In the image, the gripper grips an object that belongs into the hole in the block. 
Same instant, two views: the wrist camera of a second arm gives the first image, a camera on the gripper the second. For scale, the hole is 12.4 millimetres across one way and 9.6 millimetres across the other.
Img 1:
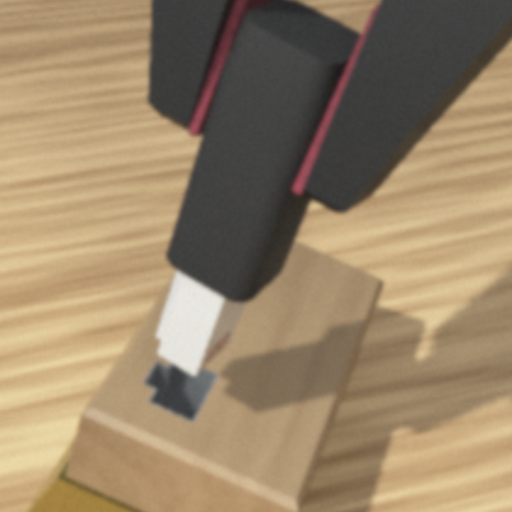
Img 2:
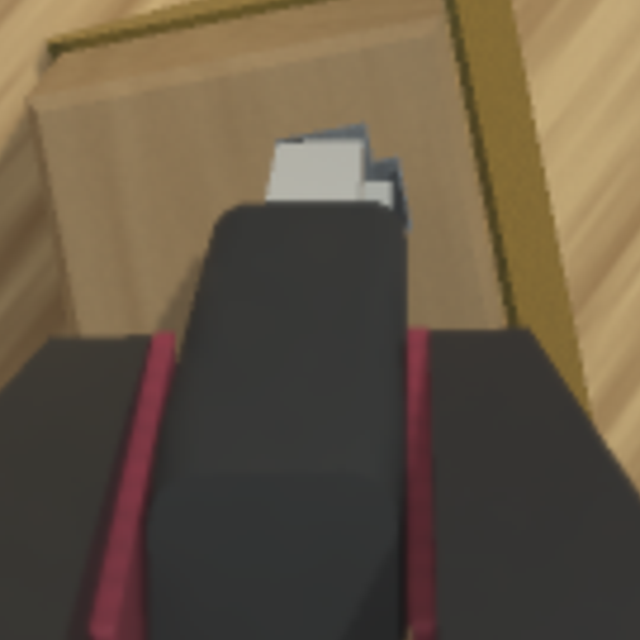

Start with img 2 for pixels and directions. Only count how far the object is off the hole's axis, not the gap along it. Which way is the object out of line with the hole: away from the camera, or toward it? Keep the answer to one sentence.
It is out of line toward the camera.

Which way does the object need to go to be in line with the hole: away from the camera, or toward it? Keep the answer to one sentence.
It needs to go away from the camera.

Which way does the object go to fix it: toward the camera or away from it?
Away from the camera, 3.1 mm.

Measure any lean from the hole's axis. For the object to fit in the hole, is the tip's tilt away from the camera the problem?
No

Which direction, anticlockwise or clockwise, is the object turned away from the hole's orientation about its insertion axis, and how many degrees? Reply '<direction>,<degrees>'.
clockwise,10

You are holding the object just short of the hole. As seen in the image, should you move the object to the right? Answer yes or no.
Yes

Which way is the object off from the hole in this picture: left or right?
left
